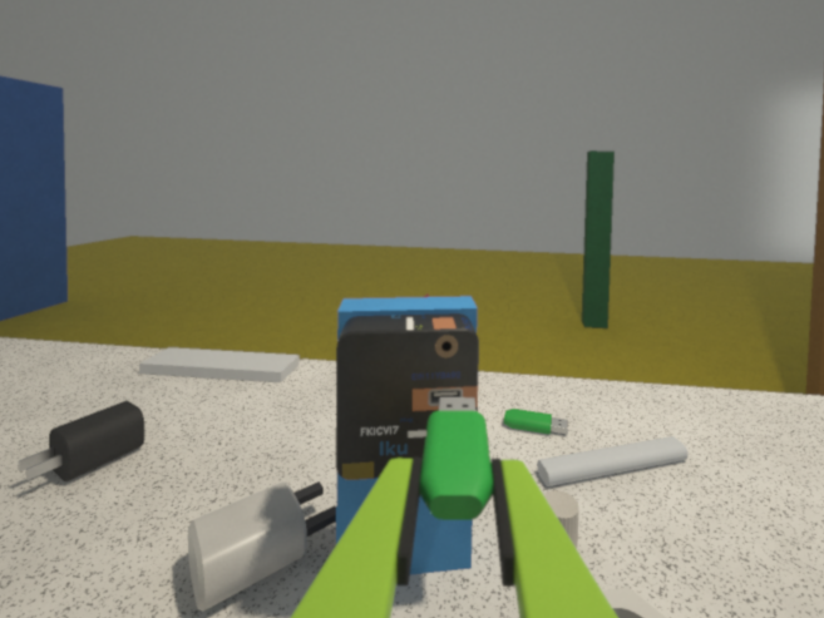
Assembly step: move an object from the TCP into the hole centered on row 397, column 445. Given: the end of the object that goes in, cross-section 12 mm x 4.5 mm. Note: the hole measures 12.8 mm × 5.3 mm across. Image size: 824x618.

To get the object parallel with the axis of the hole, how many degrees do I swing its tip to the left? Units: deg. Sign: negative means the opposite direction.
7
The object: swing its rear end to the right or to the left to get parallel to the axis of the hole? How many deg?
7° right
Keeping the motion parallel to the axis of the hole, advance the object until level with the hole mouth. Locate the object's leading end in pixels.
(447, 361)
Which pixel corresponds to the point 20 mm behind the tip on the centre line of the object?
(456, 438)
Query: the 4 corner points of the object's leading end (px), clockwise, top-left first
(439, 397), (474, 397), (474, 410), (439, 410)
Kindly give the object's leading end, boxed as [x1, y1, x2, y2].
[439, 397, 474, 410]
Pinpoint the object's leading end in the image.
(457, 403)
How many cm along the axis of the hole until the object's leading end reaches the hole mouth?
3.30 cm
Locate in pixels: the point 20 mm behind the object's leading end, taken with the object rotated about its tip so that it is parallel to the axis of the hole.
(465, 440)
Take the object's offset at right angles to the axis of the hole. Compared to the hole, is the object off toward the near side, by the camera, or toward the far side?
Toward the near side, 14.9 mm.
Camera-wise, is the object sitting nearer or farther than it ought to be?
nearer
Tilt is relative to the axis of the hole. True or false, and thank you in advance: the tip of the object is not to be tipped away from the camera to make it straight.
True
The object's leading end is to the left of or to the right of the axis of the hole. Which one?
Right
